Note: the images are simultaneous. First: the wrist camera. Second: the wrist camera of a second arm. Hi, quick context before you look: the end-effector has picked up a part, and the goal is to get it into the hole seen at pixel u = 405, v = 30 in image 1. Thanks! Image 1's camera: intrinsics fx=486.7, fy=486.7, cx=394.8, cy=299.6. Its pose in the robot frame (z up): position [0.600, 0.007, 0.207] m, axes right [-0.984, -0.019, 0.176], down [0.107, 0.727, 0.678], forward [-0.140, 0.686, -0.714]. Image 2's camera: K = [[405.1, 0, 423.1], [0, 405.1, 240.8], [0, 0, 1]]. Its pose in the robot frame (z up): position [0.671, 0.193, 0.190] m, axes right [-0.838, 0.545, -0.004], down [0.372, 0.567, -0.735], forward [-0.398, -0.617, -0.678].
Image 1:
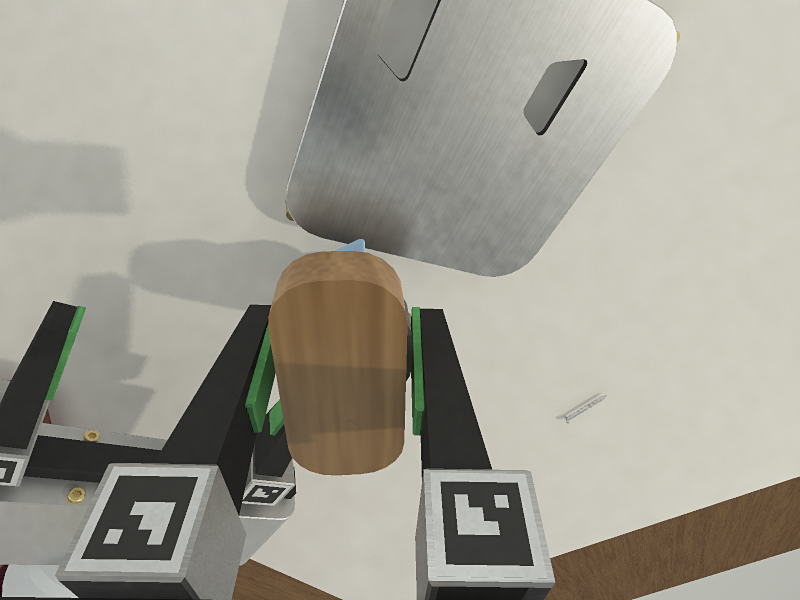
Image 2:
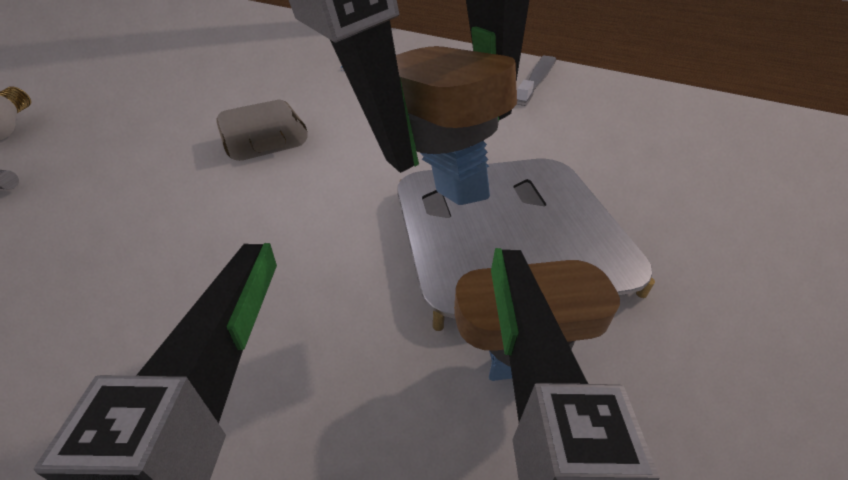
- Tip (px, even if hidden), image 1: (346, 277)
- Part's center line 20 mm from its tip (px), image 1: (345, 318)
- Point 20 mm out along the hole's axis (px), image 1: (420, 52)
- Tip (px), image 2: (458, 192)
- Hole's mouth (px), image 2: (435, 203)
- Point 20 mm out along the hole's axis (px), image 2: (435, 173)
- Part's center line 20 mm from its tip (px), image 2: (450, 142)
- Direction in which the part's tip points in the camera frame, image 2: [0.19, 0.78, 0.60]
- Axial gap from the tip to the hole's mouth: 48.0 mm
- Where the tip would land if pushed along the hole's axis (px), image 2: (452, 278)
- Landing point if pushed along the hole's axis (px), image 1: (332, 190)
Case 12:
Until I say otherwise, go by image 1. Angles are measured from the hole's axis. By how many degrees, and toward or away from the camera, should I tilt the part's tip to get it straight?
12 degrees, toward the camera.
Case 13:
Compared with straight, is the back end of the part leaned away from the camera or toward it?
Toward the camera
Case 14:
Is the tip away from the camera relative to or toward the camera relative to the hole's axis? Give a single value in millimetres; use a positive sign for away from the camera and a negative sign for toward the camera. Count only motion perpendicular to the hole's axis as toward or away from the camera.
41.4
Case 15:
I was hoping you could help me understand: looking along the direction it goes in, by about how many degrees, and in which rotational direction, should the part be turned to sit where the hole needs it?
22° clockwise
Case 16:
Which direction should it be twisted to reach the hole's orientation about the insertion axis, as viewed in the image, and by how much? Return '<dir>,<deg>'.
clockwise,22
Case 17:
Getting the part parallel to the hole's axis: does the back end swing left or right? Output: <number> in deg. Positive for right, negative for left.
3
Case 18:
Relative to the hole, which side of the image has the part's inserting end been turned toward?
Right
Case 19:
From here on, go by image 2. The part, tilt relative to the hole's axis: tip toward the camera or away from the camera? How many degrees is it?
4° toward
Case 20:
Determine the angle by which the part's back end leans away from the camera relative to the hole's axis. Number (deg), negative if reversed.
4
